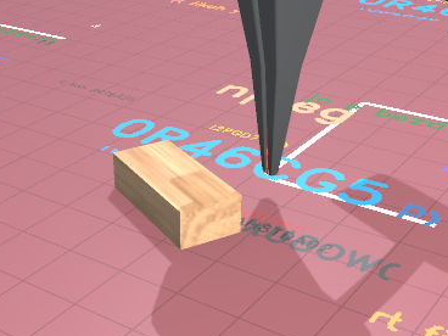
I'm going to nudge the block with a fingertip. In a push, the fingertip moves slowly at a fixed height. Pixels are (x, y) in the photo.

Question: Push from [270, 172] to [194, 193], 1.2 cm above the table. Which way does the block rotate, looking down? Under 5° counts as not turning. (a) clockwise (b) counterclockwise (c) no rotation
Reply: a
